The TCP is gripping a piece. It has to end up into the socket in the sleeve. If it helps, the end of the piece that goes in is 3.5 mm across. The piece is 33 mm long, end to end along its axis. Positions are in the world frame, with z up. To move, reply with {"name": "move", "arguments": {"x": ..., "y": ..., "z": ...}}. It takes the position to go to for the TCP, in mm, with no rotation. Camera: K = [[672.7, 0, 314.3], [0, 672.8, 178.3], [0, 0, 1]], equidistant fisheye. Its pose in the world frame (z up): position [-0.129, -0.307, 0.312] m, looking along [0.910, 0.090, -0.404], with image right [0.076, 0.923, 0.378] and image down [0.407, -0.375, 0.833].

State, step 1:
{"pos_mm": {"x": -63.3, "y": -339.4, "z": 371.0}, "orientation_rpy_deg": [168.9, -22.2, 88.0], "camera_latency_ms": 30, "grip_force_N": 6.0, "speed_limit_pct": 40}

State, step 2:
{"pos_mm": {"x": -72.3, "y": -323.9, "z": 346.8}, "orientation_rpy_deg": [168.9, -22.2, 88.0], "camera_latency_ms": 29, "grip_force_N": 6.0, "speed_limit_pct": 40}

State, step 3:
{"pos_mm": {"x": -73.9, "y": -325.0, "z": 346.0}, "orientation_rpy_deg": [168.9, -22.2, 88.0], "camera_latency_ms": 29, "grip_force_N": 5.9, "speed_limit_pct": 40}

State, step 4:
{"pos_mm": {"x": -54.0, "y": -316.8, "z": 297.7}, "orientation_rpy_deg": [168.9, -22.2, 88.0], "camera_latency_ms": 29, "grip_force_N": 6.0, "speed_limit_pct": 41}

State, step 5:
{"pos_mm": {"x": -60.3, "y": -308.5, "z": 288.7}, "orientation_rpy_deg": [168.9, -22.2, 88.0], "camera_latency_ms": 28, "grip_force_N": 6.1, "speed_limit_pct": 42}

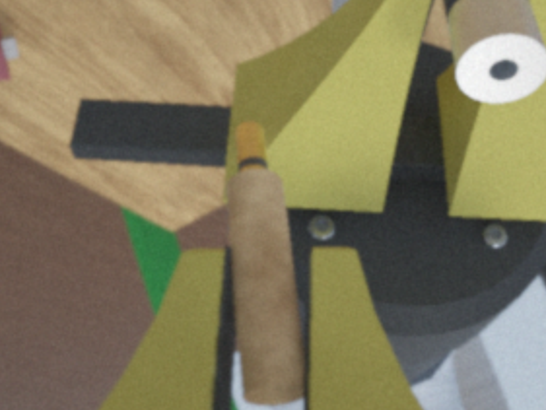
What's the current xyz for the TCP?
{"x": -60.3, "y": -308.5, "z": 288.7}

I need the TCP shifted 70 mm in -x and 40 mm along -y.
{"name": "move", "arguments": {"x": -130.3, "y": -348.5, "z": 288.7}}

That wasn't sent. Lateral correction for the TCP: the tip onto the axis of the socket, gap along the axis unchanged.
{"name": "move", "arguments": {"x": -64.5, "y": -279.1, "z": 299.5}}

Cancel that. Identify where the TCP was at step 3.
{"x": -73.9, "y": -325.0, "z": 346.0}
